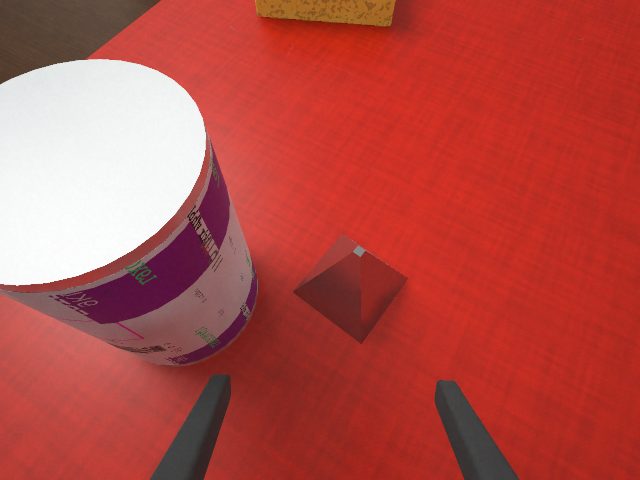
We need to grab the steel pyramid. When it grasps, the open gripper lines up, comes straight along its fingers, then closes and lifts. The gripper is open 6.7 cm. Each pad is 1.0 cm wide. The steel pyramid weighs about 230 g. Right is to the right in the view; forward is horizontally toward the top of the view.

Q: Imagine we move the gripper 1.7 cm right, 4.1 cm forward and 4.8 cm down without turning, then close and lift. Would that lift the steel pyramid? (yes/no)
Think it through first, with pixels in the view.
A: Open fingertips: (293, 308) and (432, 311)
Their height above the table: 1.0 cm
Way in: clear.
The fingers overlap it by 0.7 cm from their tips.
They meet a corner or a slope.
That's too steep for friction to hold.
Answer: no
